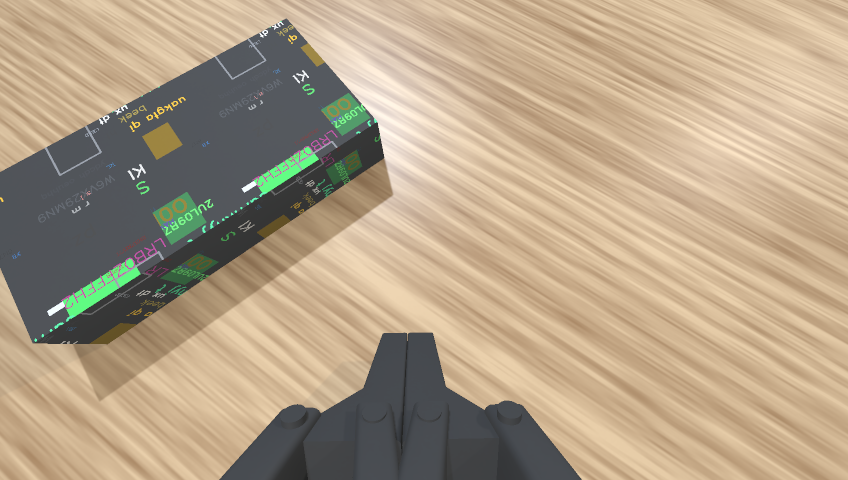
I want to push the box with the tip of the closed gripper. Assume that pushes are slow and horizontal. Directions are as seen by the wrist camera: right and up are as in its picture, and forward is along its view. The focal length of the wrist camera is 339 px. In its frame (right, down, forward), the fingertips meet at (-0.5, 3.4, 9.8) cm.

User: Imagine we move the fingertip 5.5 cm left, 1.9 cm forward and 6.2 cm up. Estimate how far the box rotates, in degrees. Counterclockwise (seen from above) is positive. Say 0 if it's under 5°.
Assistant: 24
